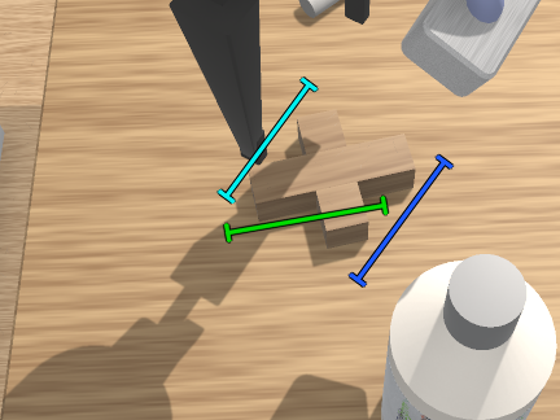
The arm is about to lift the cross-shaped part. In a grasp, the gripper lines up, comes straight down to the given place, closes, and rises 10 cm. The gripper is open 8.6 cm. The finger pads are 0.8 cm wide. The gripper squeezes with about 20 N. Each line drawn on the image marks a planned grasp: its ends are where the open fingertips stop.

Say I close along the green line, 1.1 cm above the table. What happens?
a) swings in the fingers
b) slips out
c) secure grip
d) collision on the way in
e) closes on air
c
